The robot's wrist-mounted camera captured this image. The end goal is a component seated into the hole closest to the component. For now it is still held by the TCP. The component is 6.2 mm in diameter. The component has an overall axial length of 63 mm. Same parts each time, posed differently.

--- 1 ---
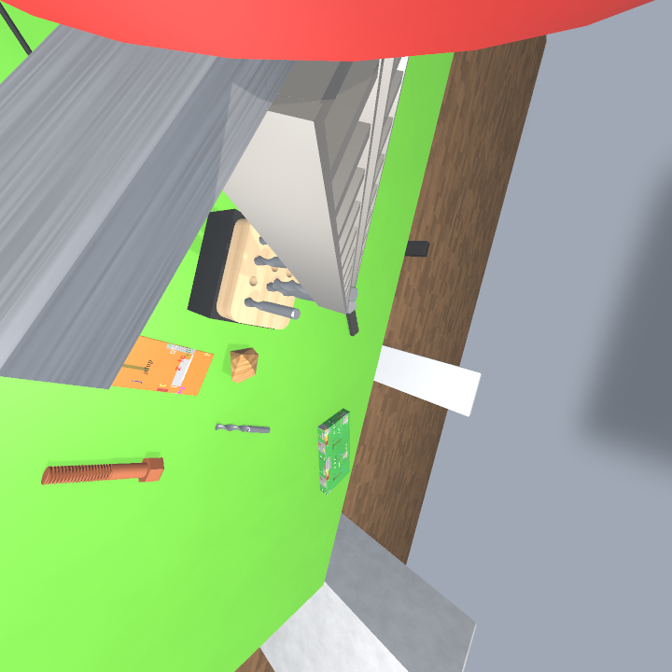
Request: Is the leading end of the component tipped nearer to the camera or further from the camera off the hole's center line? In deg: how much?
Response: further, 8°

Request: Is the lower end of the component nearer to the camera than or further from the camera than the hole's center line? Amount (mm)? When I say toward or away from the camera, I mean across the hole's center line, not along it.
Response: nearer, 4 mm
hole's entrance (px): [253, 281]
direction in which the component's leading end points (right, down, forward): [-0.66, -0.21, 0.72]
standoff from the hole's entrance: 28 mm

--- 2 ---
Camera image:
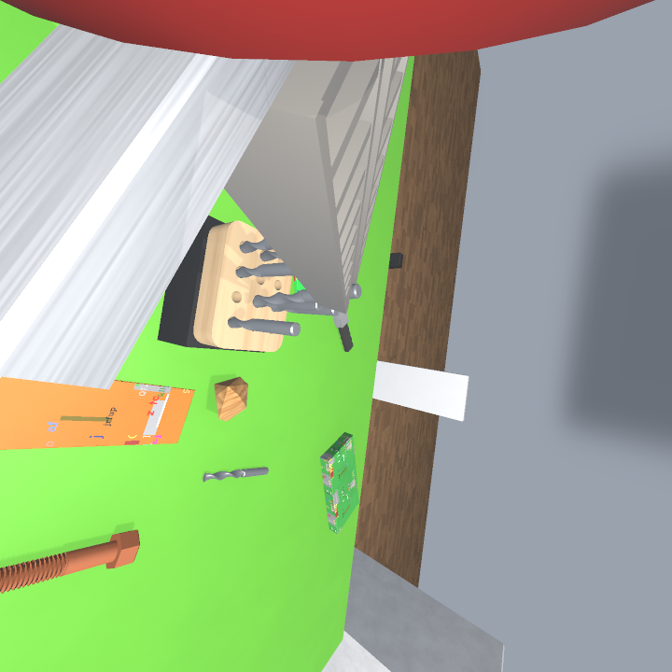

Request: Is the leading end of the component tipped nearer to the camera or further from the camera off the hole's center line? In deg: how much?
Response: nearer, 3°

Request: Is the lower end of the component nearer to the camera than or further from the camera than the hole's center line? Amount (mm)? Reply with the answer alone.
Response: further, 6 mm
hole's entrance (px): [236, 297]
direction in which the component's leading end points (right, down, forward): [-0.83, -0.01, 0.55]
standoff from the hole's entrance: 8 mm

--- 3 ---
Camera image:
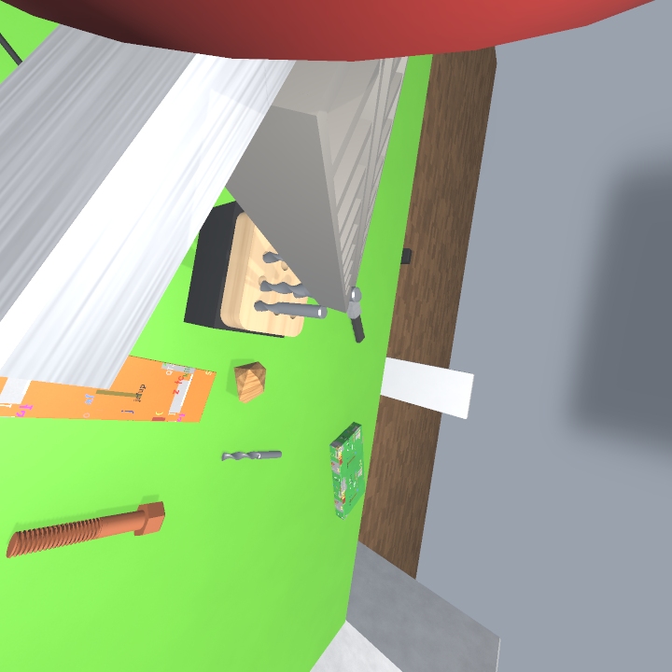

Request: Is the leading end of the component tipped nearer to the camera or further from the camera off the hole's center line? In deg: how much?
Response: further, 1°

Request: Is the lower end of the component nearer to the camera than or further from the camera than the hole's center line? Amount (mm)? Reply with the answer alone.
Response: nearer, 2 mm
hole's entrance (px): [262, 281]
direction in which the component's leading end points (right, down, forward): [-0.78, -0.17, 0.61]
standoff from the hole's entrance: 2 mm

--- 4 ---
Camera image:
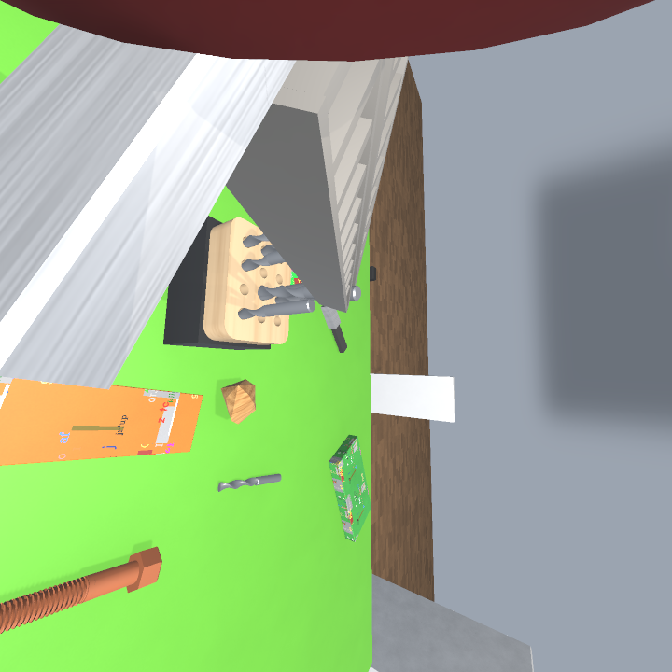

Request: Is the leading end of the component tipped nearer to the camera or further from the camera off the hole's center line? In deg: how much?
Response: further, 7°

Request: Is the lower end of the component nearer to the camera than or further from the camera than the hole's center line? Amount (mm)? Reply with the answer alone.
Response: further, 2 mm
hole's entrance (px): [244, 289]
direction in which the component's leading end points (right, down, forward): [-0.80, -0.11, 0.59]
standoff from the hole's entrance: 9 mm

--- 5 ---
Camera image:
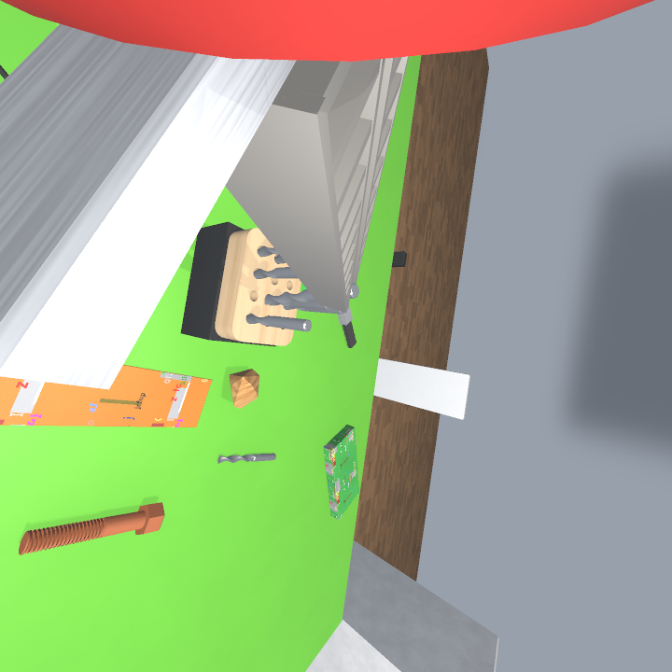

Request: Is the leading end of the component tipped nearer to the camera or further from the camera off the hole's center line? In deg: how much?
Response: further, 5°

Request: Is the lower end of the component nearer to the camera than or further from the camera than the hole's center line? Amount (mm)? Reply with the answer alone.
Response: nearer, 3 mm
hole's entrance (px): [254, 296]
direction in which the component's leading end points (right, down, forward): [-0.74, -0.03, 0.67]
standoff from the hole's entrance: 15 mm

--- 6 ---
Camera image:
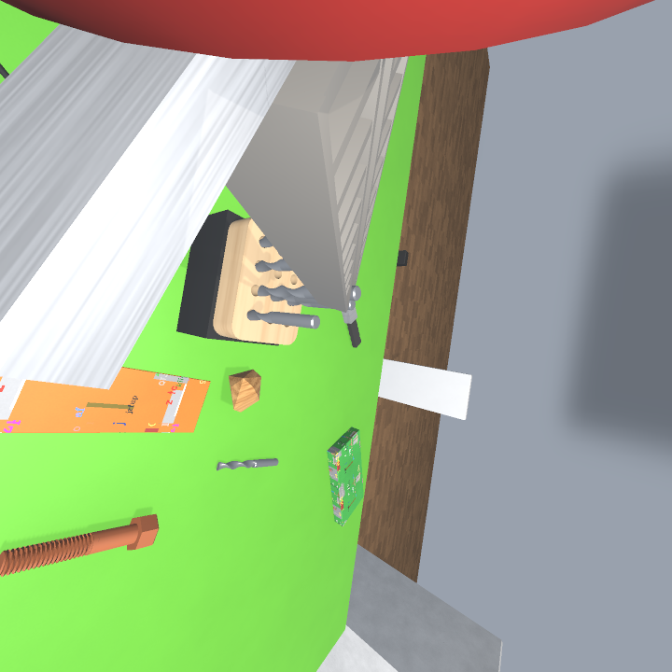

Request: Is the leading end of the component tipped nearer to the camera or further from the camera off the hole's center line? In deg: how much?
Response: 0°

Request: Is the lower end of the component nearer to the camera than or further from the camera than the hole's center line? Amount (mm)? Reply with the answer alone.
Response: 0 mm
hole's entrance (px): [255, 290]
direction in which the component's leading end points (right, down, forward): [-0.80, -0.11, 0.59]
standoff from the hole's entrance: 4 mm

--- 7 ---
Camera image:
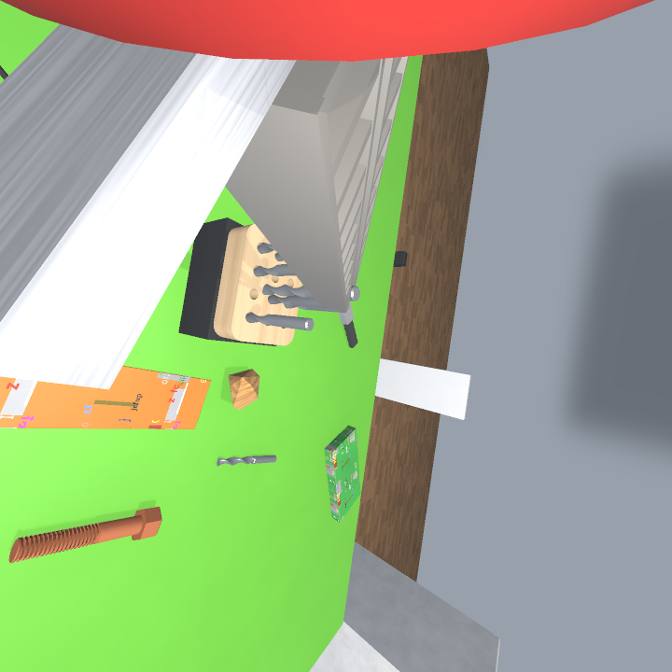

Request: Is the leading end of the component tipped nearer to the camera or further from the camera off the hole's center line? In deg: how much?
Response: further, 4°

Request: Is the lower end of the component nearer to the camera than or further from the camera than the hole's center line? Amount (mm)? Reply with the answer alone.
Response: nearer, 1 mm
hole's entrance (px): [253, 294]
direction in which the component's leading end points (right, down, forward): [-0.76, -0.13, 0.64]
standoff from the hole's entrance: 11 mm
